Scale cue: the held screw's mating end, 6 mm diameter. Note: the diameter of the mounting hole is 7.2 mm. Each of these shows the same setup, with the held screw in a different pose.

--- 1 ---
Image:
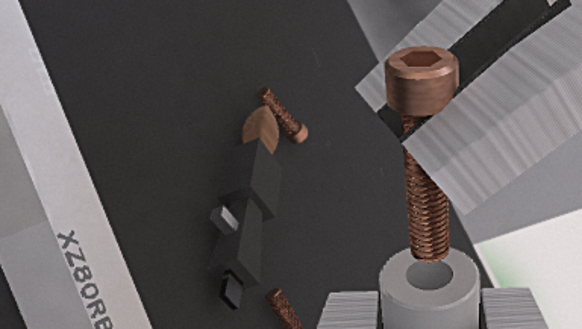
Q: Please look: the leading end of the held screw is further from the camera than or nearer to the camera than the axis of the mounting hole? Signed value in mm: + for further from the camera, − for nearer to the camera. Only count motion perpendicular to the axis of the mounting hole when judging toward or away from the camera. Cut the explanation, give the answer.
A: 0.1
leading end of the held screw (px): (429, 250)
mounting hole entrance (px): (429, 274)
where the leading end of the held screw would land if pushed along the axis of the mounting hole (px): (430, 273)
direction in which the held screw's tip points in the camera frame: [0.04, 0.83, 0.56]
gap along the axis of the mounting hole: 4.4 mm

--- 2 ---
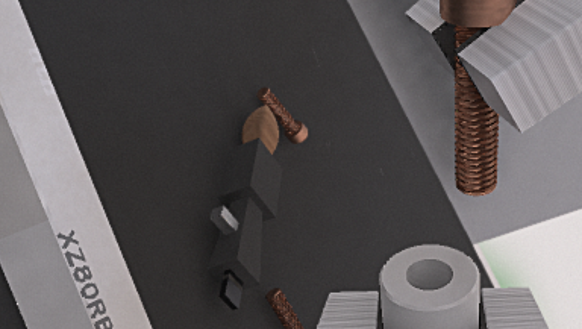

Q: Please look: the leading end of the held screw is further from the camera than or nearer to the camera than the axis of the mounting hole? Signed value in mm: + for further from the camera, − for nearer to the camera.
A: 1.2
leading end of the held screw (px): (476, 185)
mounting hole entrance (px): (429, 274)
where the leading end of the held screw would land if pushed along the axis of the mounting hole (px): (475, 268)
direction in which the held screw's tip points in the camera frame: [0.03, 0.83, 0.56]
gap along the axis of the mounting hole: 15.3 mm

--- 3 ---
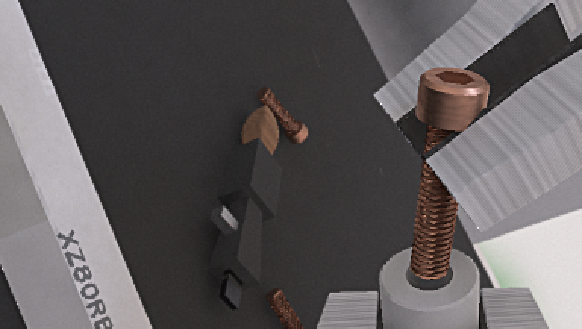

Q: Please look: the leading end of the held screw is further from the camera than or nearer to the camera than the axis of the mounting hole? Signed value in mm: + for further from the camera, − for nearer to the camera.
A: 0.3
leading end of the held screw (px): (428, 269)
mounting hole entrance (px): (429, 274)
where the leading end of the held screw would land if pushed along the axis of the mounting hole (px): (428, 272)
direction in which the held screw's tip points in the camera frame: [-0.12, 0.88, 0.47]
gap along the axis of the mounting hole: 0.6 mm

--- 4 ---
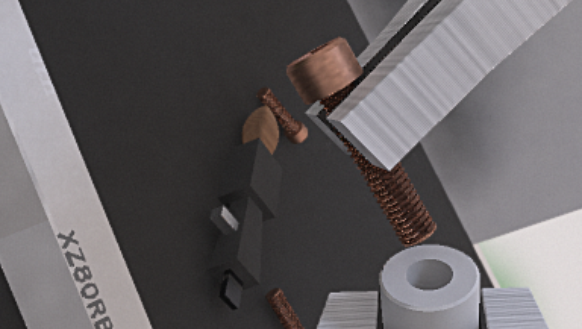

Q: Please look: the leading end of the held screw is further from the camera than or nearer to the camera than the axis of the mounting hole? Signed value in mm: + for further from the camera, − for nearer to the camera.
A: 1.6
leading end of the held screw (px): (419, 235)
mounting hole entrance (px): (429, 274)
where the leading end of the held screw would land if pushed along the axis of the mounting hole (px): (420, 267)
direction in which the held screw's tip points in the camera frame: [0.47, 0.83, 0.30]
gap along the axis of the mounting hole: 6.2 mm

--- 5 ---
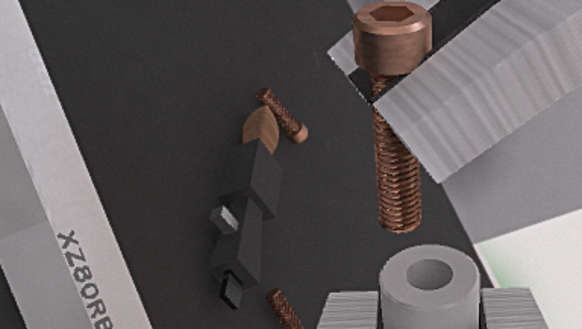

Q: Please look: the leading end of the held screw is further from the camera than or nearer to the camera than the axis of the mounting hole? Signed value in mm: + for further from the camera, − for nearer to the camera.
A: -1.6
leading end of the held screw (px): (400, 221)
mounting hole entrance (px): (429, 274)
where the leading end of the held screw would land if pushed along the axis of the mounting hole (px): (403, 282)
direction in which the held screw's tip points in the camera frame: [0.01, 0.81, 0.59]
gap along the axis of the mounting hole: 11.4 mm

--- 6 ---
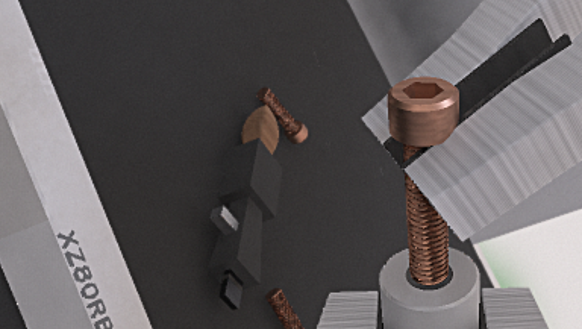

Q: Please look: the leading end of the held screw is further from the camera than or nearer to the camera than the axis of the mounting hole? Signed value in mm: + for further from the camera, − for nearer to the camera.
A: 0.0
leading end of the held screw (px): (429, 273)
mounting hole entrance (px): (429, 274)
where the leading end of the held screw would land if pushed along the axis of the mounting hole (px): (429, 274)
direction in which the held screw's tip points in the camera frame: [0.03, 0.83, 0.56]
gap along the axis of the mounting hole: 0.2 mm

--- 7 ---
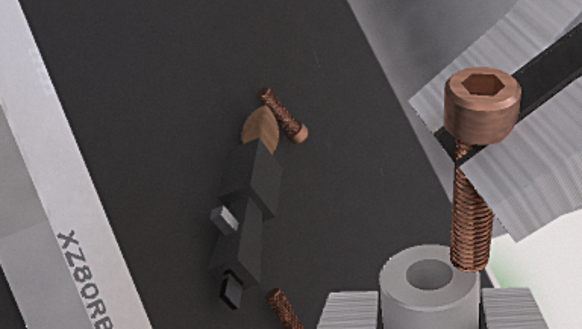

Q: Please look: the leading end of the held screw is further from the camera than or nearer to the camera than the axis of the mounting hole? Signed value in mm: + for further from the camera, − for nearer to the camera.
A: -0.3
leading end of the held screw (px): (469, 258)
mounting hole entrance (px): (429, 274)
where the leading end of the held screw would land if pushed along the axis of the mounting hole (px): (469, 275)
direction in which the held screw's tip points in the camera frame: [-0.02, 0.75, 0.66]
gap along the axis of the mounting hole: 3.2 mm
